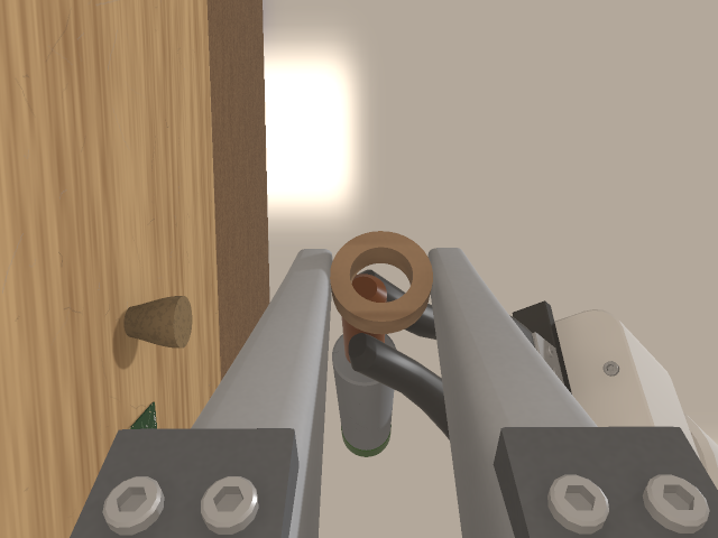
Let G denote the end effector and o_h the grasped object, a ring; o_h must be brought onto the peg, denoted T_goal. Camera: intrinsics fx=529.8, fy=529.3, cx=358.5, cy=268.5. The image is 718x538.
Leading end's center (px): (380, 289)
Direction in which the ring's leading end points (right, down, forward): [0.02, 0.49, 0.87]

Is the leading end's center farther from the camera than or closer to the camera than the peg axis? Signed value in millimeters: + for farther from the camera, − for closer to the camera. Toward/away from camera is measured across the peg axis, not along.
-3

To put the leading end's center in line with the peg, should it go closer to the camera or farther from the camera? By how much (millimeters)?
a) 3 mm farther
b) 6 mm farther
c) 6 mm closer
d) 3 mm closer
a
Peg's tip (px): (363, 288)

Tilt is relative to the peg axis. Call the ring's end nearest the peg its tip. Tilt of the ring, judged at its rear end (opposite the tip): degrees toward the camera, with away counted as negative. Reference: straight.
6°

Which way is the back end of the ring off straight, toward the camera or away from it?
Toward the camera, by 6°.
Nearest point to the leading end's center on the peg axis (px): (362, 278)
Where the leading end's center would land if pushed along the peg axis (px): (380, 298)

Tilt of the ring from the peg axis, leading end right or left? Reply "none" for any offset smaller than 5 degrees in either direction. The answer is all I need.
none

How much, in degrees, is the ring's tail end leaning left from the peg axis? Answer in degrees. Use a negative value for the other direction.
0
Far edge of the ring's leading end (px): (380, 247)
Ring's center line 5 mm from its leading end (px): (381, 277)
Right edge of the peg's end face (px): (377, 288)
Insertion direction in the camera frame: [0.02, 0.57, 0.82]
